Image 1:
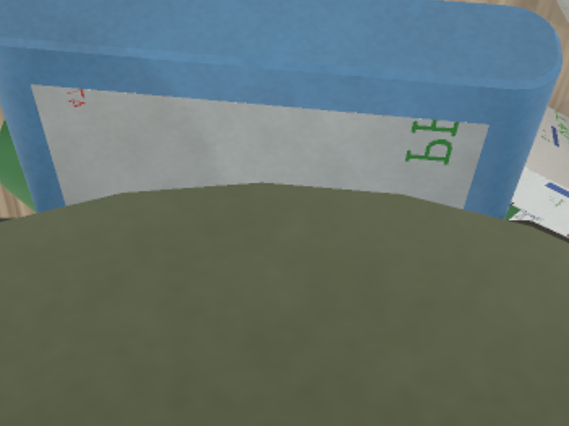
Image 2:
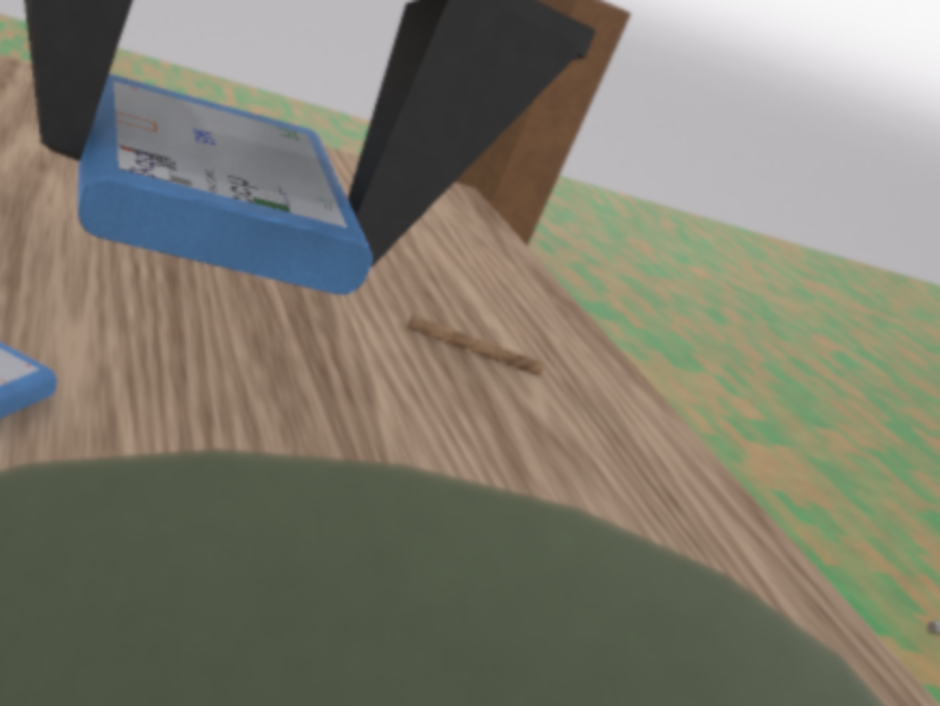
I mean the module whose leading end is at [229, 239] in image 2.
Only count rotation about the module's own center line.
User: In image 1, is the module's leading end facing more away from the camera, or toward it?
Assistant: away

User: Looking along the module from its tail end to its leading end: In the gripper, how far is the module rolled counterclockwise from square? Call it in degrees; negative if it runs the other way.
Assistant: -7

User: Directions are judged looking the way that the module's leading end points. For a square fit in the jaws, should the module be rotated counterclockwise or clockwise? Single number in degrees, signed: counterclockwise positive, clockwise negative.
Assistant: 7

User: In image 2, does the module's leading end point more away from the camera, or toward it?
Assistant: toward
